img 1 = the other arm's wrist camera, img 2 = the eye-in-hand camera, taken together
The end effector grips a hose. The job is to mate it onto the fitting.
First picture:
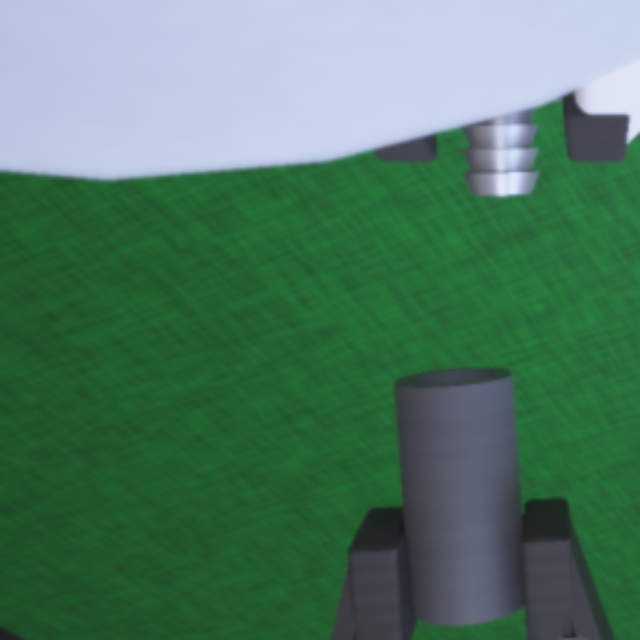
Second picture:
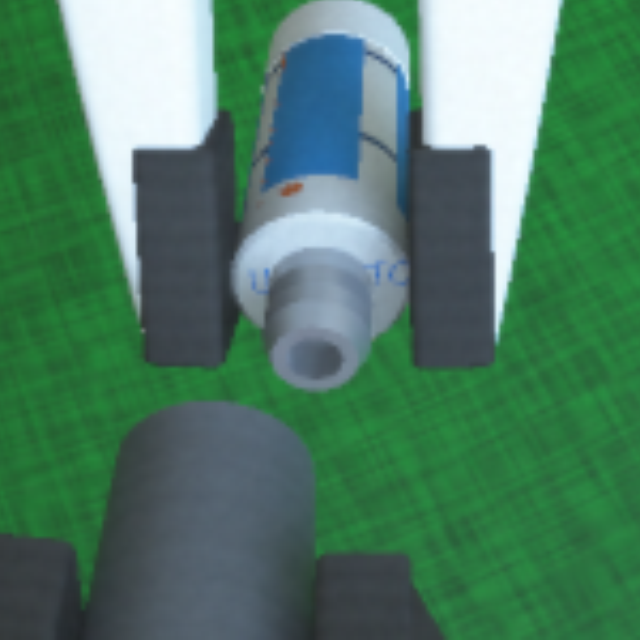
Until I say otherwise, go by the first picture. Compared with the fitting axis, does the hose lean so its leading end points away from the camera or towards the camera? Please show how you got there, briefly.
Leading end at [453, 375]
20 mm back along its center line: [464, 531]
If it were straight, that would be at [457, 527]
The difference has a component of 4.3 px towards the camera
At about 2.74 px/mm, that's 4.3 / 2.74 = 1.6 mm
Its tail end leans asin(1.6 / 20) = 5° that way, so its leading end points away from the camera
So: Away

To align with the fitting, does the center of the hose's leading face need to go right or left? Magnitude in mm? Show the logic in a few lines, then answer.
Leading end at [453, 375], fitting at [501, 193]
Gap along the axis ≈ 22.9 mm
Pushed straight on, it lands at [448, 196]
Its miss has a component of 52.9 px left
Scale that way ≈ 7.83 px/mm
Offset = 52.9 / 7.83 = 6.8 mm
So: 6.8 mm right

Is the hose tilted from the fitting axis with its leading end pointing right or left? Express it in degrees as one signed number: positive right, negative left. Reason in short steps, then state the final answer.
Leading end at [453, 375]
20 mm back along its center line: [464, 531]
If it were straight, that would be at [457, 527]
The difference has a component of 7.0 px right
At about 7.84 px/mm, that's 7.0 / 7.84 = 0.9 mm
Its tail end leans asin(0.9 / 20) = 3° that way, so its leading end points left
So: -3

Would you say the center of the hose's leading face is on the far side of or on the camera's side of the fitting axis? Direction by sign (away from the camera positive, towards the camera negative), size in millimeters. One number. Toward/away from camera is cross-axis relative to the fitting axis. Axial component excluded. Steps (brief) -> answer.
The first picture: leading end at [453, 375], fitting at [501, 193]
The second picture: leading end at [215, 471], fitting at [314, 359]
Let g be the gap along the axis, d the offset away from the first picture's camera, and s the offset to the right in the first picture
s ≈ -6.8 mm
In the first picture it looks 23.1 mm out along the axis: 1.0 g - 0.05 d = 23.1
In the second picture it looks 10.0 mm out along the axis: 0.63 g + 0.78 d = 10.0
Solving: g = 22.8 mm, d = -5.6 mm
So: -5.6
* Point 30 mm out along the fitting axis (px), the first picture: [506, 417]
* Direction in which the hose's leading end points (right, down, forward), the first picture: [-0.07, -1.00, -0.02]
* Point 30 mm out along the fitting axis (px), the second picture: [294, 588]
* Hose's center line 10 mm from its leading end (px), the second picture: [207, 551]
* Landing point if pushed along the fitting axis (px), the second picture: [242, 306]

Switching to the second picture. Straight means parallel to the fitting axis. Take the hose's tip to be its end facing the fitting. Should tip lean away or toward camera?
toward

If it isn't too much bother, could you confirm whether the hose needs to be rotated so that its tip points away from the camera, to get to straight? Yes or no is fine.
No

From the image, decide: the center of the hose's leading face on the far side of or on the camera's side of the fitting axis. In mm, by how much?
5.4 mm to the camera's side
